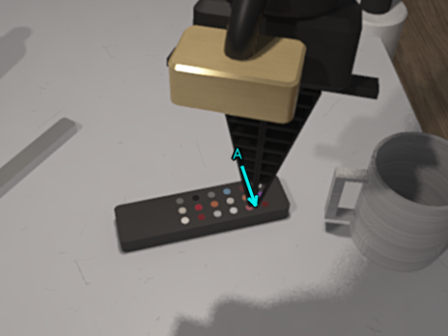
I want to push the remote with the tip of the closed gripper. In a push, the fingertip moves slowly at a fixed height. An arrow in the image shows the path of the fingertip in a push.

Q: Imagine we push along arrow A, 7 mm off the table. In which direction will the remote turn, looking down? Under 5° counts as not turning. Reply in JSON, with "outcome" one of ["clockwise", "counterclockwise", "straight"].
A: {"outcome": "clockwise"}
